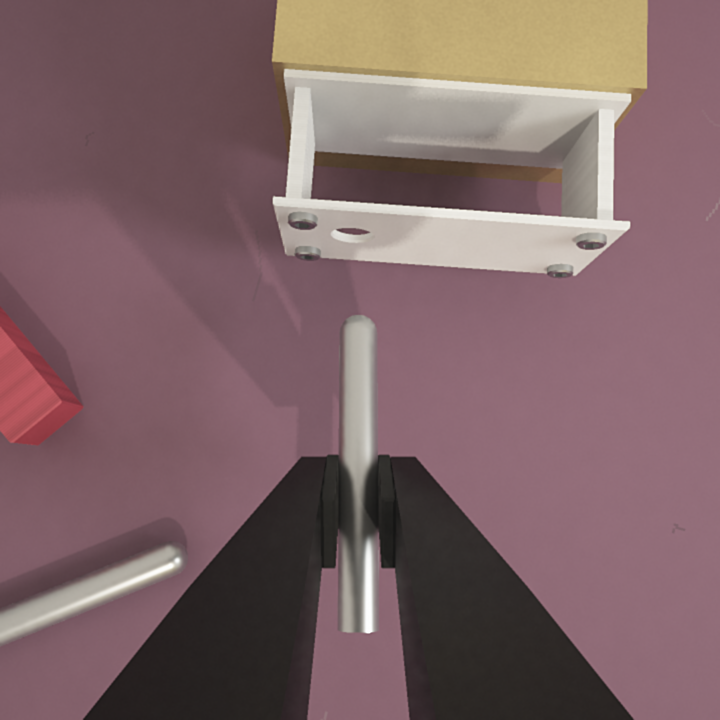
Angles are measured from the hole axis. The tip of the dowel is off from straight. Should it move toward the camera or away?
toward

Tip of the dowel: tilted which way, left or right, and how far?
4° to the left

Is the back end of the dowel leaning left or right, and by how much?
Right, 4°

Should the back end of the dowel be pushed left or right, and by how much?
Left, 4°

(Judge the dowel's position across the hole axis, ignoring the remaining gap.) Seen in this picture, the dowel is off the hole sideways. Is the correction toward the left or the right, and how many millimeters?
Toward the left, 2.3 mm

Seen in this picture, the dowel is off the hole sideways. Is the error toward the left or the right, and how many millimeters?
Toward the right, 2.3 mm
